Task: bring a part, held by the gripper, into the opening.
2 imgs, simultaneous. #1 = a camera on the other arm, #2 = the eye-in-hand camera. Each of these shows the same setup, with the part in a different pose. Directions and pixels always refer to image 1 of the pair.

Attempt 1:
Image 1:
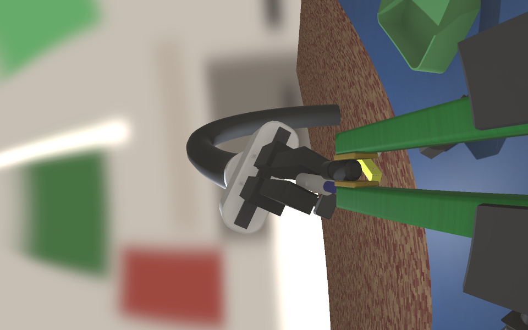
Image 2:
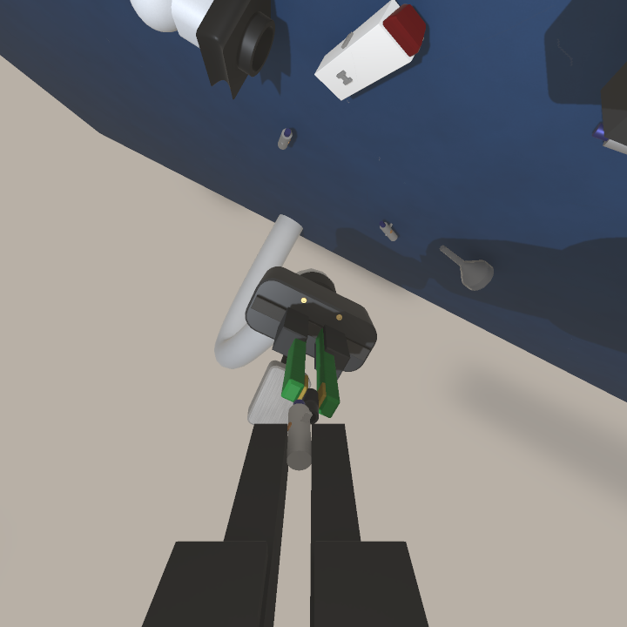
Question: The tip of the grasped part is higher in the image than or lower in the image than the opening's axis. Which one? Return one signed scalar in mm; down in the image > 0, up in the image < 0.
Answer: 8.6
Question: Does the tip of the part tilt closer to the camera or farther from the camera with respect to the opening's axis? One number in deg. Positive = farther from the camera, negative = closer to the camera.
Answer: 3
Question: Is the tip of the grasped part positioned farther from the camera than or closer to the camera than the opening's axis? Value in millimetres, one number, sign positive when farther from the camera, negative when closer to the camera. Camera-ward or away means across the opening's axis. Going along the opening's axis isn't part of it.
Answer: 6.8
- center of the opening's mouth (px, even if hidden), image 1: (327, 170)
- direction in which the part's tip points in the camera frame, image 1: [0.29, 0.04, -0.95]
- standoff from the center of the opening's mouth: 3.0 mm

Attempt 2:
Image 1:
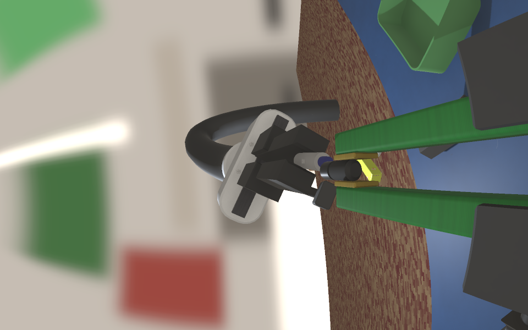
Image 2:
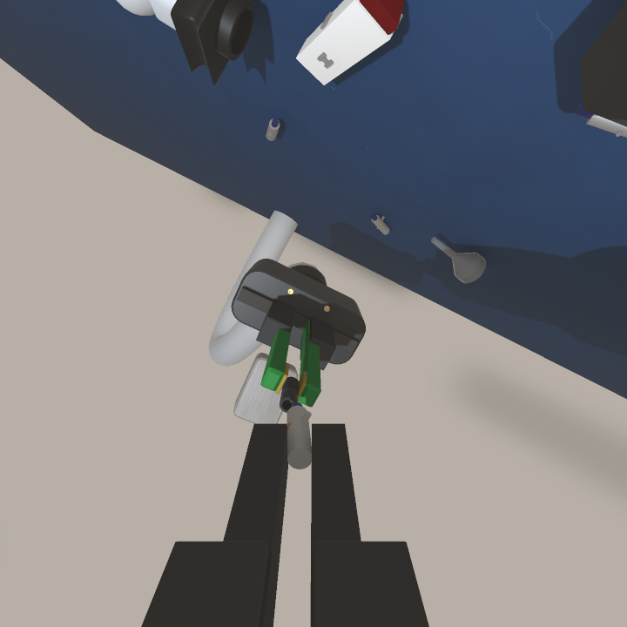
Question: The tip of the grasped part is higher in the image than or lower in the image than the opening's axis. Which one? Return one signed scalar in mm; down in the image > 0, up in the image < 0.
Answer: -4.1
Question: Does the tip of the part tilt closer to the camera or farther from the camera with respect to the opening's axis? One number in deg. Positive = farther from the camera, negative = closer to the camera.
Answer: -2
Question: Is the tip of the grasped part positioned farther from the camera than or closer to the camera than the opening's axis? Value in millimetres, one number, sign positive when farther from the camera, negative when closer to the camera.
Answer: 1.3
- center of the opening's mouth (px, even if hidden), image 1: (327, 170)
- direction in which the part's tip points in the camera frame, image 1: [0.22, 0.04, -0.98]
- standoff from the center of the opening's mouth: 0.5 mm

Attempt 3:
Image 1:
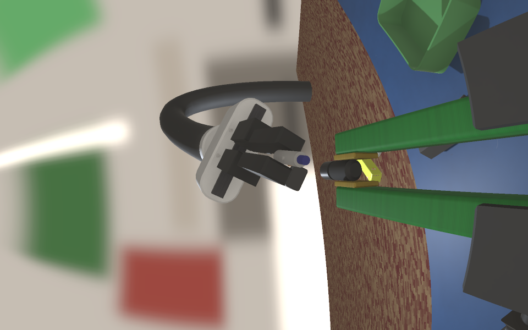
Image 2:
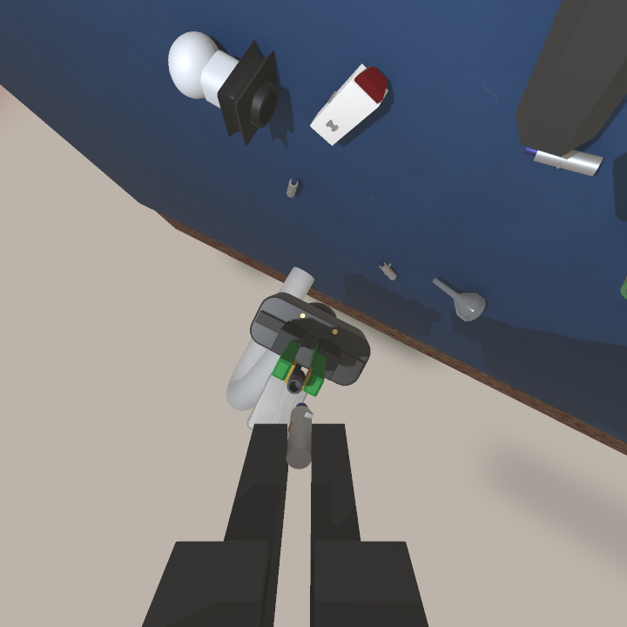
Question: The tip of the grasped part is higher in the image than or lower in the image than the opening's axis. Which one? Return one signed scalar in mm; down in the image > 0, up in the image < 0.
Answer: -6.5
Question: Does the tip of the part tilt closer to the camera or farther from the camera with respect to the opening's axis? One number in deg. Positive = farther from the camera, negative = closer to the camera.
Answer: 8
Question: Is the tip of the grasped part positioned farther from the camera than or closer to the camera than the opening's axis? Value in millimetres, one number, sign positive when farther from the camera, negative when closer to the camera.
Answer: 2.2
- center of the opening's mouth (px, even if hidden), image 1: (327, 170)
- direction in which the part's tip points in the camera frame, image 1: [0.38, 0.10, -0.92]
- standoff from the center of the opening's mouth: 29.6 mm

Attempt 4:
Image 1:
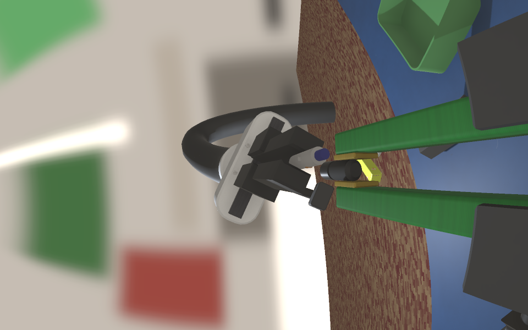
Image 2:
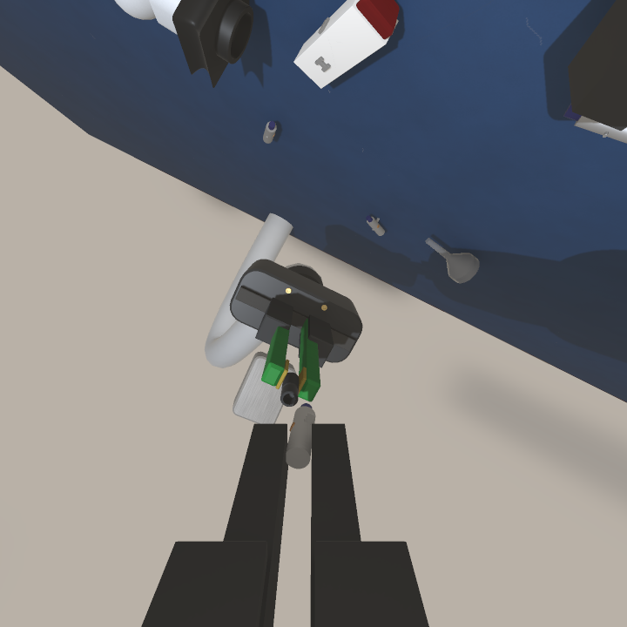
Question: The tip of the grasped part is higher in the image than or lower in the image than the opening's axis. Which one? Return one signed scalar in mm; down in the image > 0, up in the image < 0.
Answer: -8.8
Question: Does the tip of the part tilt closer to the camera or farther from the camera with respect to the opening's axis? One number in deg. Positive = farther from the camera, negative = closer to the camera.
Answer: 2
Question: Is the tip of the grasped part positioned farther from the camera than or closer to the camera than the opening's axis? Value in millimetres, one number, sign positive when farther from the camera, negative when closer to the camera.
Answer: 2.4
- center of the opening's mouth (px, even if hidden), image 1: (327, 170)
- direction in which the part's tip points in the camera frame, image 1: [0.27, -0.11, -0.96]
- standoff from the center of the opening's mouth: 4.9 mm

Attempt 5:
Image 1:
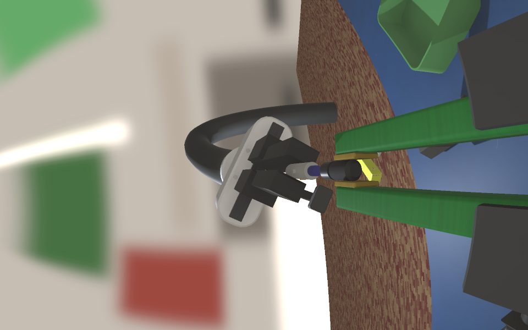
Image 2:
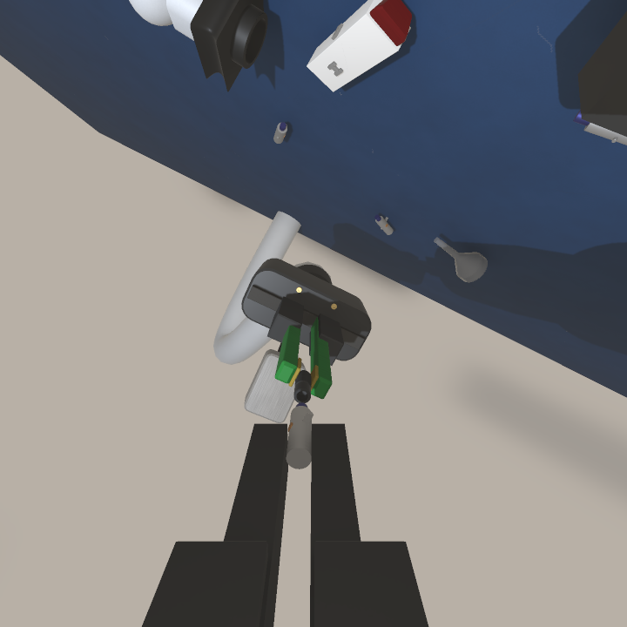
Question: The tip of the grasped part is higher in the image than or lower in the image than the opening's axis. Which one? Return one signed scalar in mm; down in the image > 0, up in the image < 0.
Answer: 0.0
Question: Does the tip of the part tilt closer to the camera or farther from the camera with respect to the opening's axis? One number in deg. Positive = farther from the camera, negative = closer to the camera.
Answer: 0
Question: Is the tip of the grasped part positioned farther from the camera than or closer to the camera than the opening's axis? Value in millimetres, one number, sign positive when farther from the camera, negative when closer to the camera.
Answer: 0.0
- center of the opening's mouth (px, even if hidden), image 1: (327, 170)
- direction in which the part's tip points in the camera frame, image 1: [0.24, -0.03, -0.97]
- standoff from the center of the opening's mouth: 11.1 mm
